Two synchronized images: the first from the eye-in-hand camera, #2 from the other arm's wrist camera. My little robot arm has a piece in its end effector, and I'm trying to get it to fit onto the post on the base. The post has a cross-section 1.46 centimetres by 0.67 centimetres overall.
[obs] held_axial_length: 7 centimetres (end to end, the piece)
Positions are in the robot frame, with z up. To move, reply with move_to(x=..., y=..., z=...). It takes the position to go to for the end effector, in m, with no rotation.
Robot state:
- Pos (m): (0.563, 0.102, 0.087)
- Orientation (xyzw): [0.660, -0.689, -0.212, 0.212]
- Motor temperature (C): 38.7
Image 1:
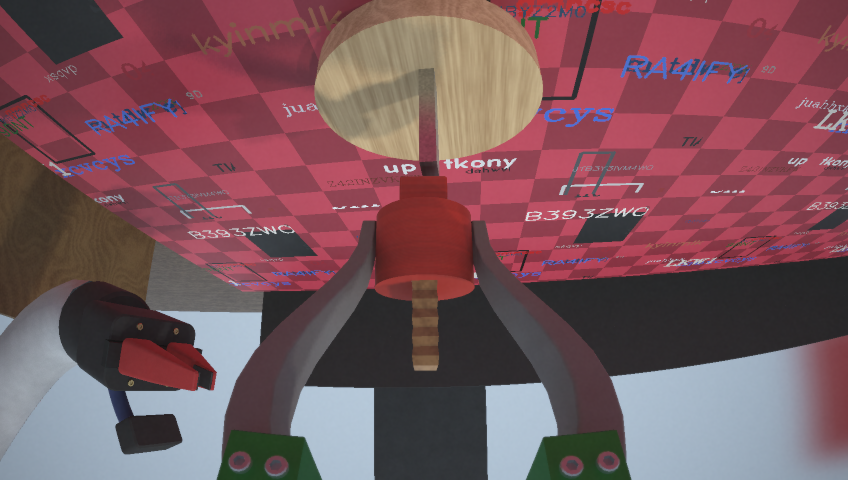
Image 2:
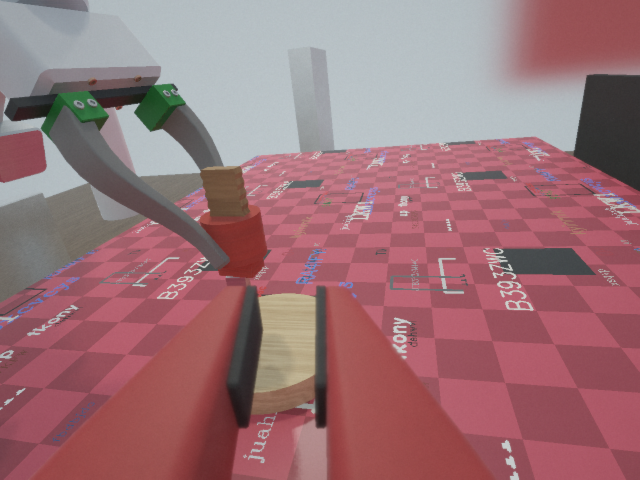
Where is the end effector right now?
(0.563, 0.102, 0.087)
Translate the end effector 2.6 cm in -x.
move_to(x=0.537, y=0.102, z=0.087)
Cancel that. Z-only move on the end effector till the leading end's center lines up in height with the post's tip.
move_to(x=0.563, y=0.102, z=0.081)
